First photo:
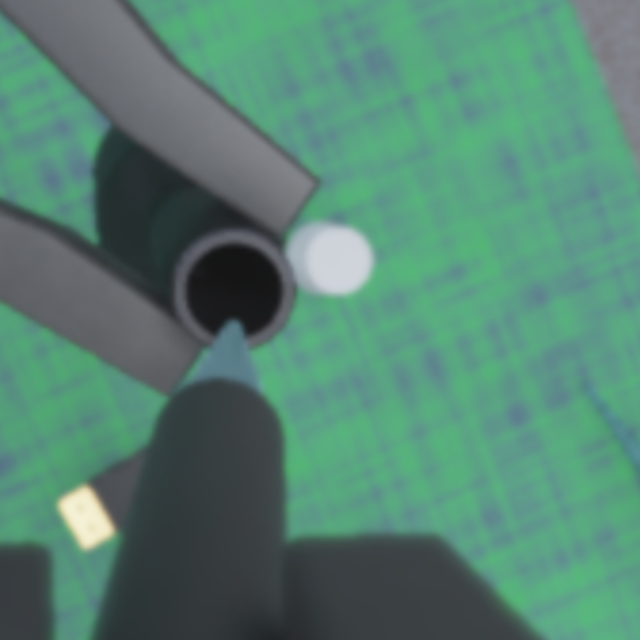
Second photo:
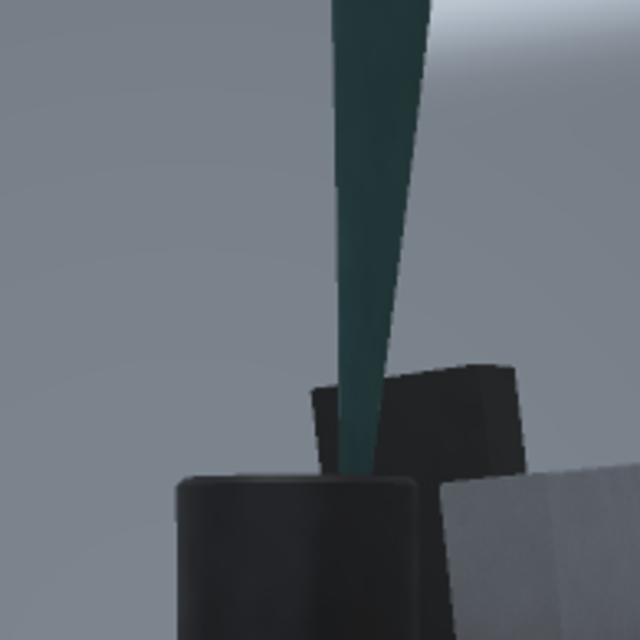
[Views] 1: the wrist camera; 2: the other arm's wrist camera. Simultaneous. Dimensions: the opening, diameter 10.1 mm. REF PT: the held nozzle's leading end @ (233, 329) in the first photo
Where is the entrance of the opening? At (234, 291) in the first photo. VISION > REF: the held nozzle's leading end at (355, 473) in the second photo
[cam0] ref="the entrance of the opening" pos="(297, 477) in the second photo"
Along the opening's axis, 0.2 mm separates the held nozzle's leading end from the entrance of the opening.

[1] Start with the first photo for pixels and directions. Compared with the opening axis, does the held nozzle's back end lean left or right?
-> Left
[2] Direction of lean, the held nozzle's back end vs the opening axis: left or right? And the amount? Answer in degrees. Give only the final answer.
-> Left, 5.9°
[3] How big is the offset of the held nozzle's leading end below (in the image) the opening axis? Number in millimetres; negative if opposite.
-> 3.9
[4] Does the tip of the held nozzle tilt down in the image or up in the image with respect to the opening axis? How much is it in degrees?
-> Up, 0.5°
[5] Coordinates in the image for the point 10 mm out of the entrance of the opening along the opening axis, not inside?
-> (243, 306)
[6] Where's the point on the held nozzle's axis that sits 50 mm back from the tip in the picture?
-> (218, 443)
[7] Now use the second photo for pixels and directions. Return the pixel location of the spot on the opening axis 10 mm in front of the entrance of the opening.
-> (295, 291)
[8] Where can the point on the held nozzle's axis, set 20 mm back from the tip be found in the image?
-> (376, 113)
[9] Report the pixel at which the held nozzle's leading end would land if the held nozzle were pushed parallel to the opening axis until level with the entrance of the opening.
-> (355, 478)
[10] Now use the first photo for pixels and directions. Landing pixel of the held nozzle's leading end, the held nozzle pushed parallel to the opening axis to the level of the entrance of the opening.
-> (232, 328)
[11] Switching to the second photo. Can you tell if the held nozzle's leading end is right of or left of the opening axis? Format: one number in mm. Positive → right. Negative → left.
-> 3.1
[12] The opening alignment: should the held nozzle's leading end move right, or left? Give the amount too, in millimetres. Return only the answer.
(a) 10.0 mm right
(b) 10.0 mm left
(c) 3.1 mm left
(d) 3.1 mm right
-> c
